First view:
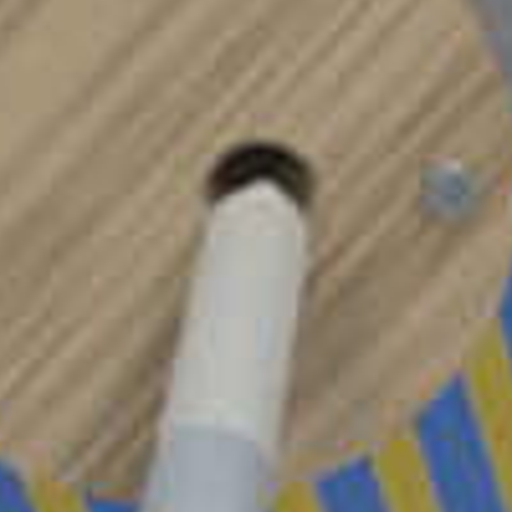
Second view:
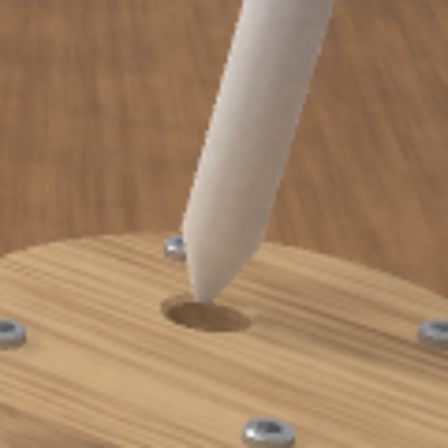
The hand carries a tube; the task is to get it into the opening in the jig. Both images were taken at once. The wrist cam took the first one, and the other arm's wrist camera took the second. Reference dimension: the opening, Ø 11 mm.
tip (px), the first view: (265, 192)
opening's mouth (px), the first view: (260, 195)
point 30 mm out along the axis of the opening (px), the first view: (268, 325)
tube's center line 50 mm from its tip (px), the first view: (211, 473)
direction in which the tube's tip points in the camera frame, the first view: [0.09, -0.42, 0.90]
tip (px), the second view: (203, 298)
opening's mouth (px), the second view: (209, 312)
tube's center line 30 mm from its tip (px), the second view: (266, 80)
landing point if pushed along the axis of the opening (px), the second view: (201, 310)
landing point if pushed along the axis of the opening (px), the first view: (264, 186)
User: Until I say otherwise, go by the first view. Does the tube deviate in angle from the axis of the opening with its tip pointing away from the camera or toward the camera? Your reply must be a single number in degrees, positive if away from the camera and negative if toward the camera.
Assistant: -4.4
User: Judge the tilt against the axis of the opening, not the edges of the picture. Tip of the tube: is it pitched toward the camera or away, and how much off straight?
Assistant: Toward, 4.4°
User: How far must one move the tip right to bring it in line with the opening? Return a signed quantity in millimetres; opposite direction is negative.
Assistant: -0.5
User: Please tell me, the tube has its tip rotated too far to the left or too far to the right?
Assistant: Too far to the right.
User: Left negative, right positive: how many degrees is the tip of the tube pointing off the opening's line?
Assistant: 6.9°
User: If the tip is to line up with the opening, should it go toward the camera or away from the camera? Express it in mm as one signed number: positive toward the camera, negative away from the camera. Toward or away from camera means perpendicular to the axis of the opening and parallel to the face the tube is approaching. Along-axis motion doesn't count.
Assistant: -1.0
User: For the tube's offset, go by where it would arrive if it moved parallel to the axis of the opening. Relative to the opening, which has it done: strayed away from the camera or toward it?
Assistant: toward
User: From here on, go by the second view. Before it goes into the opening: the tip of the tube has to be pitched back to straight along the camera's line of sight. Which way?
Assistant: Toward the lens
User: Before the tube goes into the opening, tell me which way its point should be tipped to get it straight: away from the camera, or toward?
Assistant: Toward
